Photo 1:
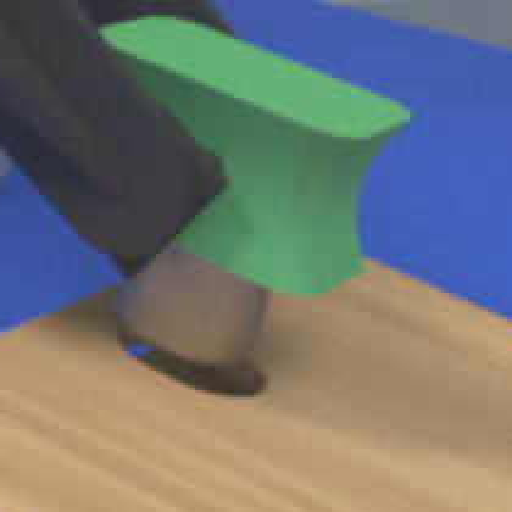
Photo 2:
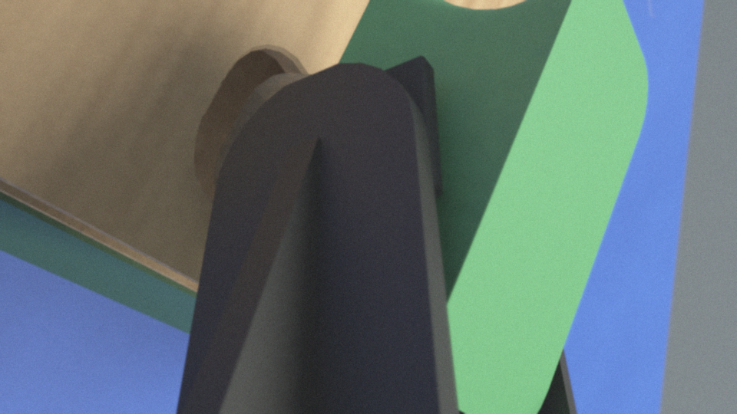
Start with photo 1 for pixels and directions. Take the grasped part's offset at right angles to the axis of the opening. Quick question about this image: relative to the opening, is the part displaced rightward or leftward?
It's displaced leftward.
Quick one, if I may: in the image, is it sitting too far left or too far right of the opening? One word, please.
left
